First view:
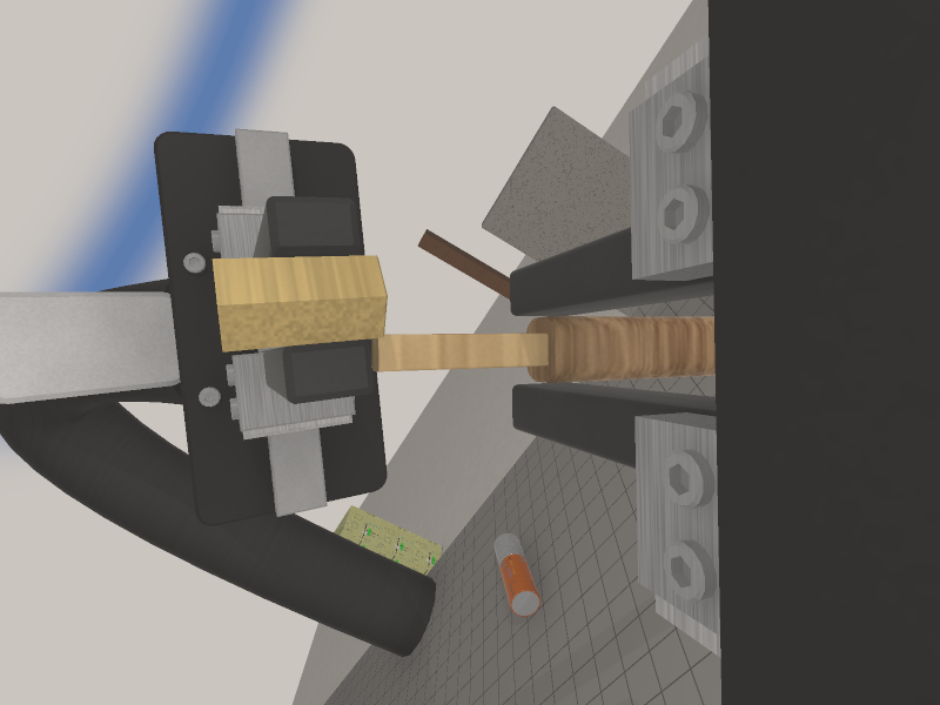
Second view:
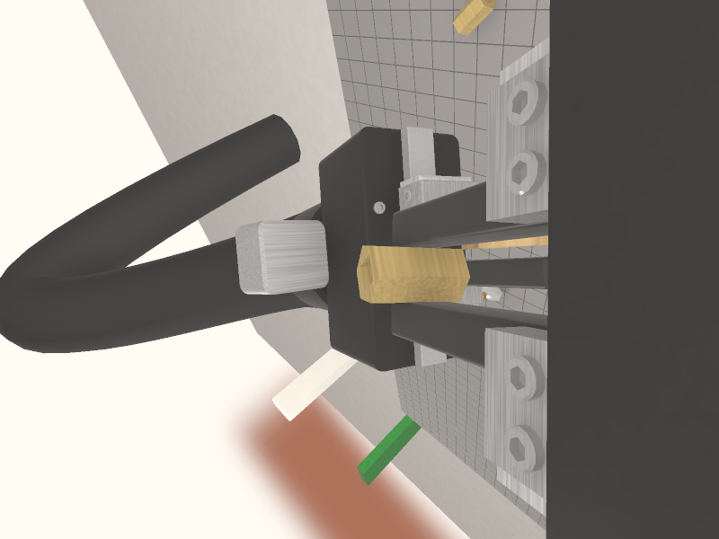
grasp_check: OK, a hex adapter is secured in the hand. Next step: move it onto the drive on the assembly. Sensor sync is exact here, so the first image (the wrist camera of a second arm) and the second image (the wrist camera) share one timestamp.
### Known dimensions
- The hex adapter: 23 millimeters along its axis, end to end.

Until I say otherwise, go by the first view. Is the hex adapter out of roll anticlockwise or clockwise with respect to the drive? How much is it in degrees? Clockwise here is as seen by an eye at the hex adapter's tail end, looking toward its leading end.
anticlockwise, 26 degrees

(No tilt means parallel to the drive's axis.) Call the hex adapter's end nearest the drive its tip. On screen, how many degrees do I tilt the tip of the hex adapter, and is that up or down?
4°, down

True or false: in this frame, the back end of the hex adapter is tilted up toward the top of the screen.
False

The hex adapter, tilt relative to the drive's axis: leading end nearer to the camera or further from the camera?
further

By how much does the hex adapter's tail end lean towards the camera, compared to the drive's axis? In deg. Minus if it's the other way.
4

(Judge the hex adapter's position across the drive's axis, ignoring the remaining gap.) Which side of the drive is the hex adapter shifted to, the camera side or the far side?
The camera side, 5.3 mm.

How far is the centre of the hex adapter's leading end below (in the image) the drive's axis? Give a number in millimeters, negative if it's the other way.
-9.4
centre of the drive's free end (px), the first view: [375, 353]
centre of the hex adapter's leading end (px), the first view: [375, 297]
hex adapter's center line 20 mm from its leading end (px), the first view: [242, 304]
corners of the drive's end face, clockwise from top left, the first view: [371, 335], [378, 334], [379, 371], [372, 370]
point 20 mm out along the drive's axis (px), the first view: [251, 355]
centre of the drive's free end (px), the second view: [469, 236]
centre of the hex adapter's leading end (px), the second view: [453, 274]
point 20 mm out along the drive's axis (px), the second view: [395, 239]
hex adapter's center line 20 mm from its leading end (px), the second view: [379, 273]
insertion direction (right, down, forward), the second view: [0.92, -0.07, 0.39]
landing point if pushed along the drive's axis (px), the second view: [456, 274]
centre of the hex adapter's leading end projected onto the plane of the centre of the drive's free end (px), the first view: [380, 297]
